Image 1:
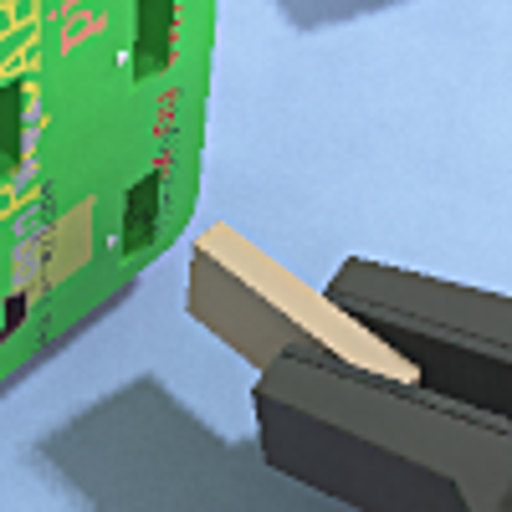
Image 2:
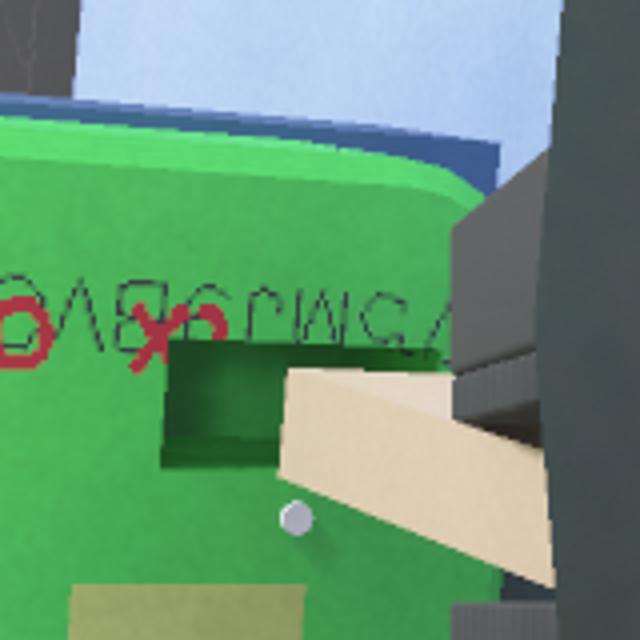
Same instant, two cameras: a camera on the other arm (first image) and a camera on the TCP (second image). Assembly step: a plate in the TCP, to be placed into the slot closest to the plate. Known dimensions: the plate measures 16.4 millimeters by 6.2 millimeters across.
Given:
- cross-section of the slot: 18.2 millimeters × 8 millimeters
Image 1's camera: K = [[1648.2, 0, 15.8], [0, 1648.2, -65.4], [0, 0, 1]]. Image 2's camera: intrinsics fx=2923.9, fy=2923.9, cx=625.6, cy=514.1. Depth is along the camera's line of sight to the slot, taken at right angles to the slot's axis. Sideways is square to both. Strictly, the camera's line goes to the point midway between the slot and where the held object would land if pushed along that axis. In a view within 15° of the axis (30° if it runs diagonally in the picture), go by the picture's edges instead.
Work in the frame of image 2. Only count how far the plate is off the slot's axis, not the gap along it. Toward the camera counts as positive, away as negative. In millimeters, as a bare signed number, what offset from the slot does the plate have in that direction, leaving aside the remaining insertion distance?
-1.0
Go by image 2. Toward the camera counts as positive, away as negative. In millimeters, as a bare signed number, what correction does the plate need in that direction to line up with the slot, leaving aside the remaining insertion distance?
1.0
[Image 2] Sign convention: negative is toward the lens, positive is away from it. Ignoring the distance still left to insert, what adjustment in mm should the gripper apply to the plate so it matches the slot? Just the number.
-1.0
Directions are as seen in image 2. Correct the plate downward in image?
Yes
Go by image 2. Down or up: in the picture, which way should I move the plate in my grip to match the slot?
down
